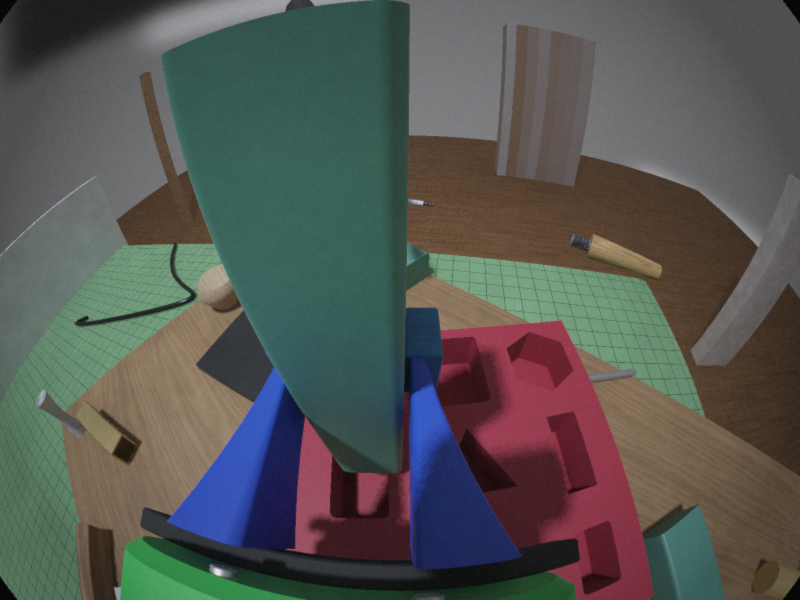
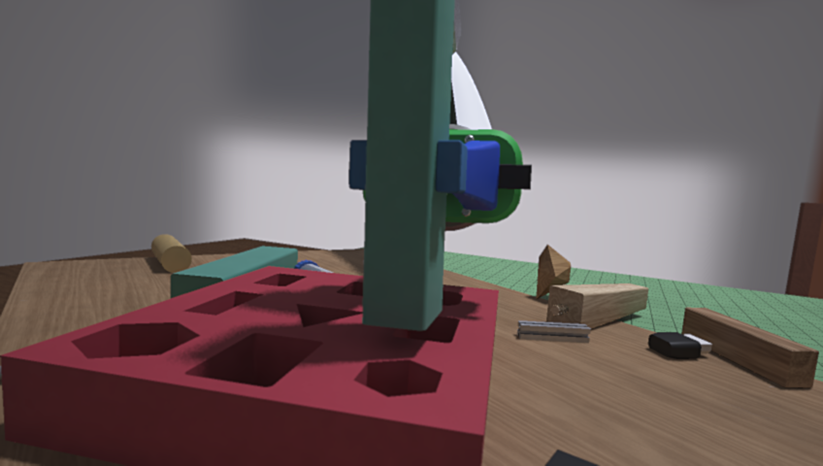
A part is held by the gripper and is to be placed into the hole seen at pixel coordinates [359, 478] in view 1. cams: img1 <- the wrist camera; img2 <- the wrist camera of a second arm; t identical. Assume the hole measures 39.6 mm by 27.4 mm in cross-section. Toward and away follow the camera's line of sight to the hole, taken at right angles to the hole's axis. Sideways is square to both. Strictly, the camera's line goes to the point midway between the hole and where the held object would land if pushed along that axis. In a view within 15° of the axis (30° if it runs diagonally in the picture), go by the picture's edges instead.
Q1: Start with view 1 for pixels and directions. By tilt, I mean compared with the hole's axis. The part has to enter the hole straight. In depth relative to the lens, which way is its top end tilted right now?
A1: Toward the lens
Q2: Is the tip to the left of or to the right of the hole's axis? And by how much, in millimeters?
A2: right, 15 mm
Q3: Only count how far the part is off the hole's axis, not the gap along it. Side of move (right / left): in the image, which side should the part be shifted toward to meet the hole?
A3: Left
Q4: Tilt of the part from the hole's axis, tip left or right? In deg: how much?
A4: left, 1 degree
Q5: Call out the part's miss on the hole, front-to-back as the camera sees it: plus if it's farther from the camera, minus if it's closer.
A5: +15 mm
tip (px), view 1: (373, 433)
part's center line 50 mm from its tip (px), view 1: (361, 382)
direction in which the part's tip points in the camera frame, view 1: [0.00, 0.71, 0.71]
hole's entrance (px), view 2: (428, 326)
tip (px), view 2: (404, 316)
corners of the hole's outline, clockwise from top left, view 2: (409, 312), (460, 318), (451, 343), (390, 336)
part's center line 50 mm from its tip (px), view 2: (408, 202)
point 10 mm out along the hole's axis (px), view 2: (429, 306)
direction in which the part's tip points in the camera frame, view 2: [-0.04, 0.99, 0.09]
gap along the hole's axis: 10 mm
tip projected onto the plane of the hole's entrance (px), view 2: (403, 338)
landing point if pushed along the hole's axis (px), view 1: (375, 440)
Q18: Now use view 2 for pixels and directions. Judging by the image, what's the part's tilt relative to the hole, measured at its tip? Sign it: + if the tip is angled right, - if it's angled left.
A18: 2°
